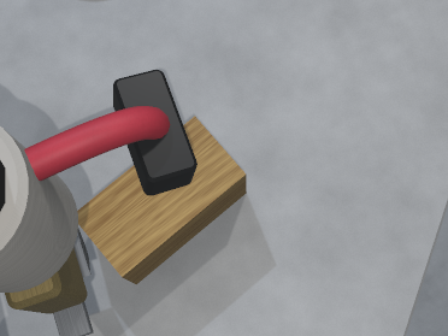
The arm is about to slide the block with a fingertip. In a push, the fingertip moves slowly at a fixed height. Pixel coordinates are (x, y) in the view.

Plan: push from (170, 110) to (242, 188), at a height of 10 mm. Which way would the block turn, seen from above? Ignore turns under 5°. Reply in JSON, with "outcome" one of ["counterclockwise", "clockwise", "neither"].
{"outcome": "clockwise"}
